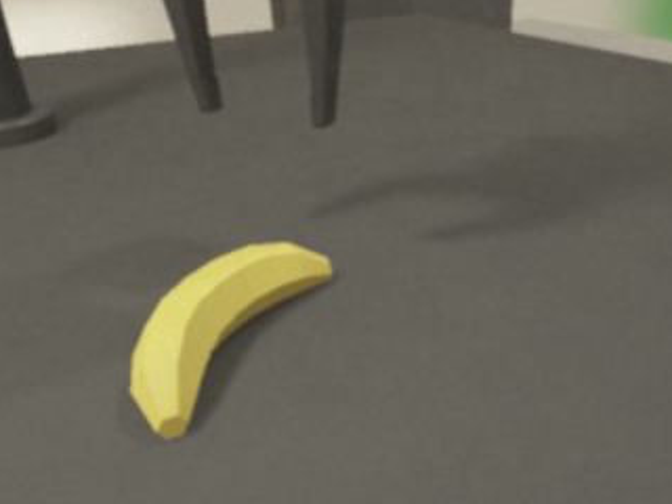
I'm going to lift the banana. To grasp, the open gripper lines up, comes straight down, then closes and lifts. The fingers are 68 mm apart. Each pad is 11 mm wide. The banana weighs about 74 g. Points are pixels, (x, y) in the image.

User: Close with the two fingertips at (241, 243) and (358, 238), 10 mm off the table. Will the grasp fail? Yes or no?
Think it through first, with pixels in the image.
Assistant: Way in: clear.
Between the pads: nothing. They close 16 mm to the side of it.
Answer: Yes
